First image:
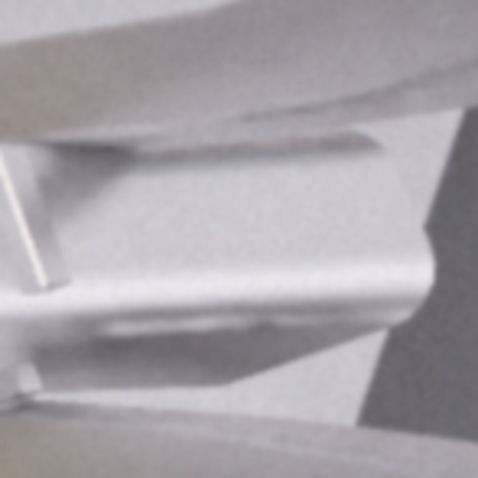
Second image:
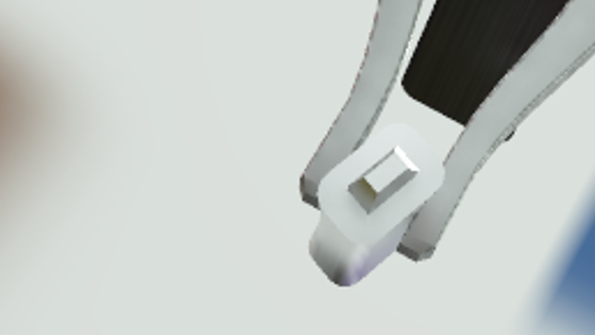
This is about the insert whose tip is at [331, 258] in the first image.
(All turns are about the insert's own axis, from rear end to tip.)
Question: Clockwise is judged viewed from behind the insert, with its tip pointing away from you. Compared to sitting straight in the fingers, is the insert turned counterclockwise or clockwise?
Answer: counterclockwise

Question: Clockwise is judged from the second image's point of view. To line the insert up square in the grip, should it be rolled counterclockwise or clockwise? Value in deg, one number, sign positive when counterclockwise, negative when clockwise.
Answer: 21

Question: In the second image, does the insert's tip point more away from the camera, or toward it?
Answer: toward

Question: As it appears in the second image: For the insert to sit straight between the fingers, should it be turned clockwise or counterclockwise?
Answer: counterclockwise
